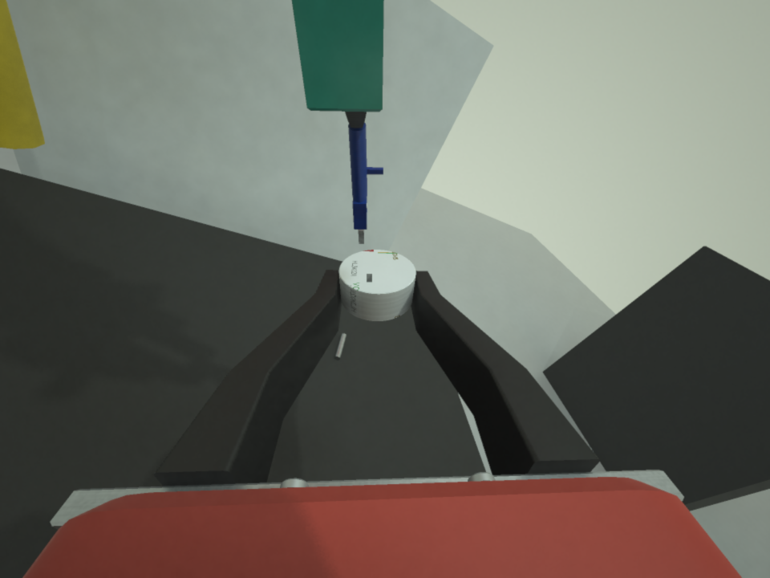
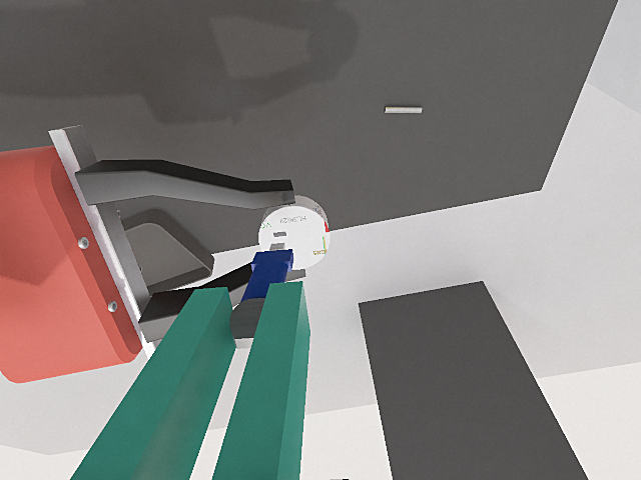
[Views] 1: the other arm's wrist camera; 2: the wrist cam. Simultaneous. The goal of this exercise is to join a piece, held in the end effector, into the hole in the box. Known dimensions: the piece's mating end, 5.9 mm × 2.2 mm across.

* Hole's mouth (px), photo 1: (369, 277)
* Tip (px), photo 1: (361, 239)
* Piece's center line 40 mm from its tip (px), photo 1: (357, 127)
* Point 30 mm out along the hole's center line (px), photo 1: (369, 212)
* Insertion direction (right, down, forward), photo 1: [-0.04, 0.78, 0.62]
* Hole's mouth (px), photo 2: (279, 234)
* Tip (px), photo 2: (278, 245)
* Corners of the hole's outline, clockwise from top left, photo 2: (273, 232), (285, 231), (286, 235), (273, 237)
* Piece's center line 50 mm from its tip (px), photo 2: (254, 322)
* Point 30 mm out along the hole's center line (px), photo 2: (275, 266)
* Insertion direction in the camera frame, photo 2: [-0.06, -0.41, 0.91]
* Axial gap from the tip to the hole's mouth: 18.1 mm
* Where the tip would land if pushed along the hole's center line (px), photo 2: (280, 228)
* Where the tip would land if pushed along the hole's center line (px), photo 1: (362, 276)
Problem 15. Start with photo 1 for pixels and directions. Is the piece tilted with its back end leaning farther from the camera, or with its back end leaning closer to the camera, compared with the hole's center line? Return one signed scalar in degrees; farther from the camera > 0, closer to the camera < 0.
-4
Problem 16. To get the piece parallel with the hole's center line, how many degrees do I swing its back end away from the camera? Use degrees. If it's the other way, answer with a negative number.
4
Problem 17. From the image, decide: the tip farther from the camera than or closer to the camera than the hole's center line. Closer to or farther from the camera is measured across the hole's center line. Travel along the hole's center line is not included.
Farther
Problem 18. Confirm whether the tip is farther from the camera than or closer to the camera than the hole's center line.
Farther
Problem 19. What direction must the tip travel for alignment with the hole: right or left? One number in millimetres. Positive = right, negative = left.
3.2
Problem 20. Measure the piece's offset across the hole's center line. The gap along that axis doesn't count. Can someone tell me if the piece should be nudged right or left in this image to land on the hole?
It should be nudged right.
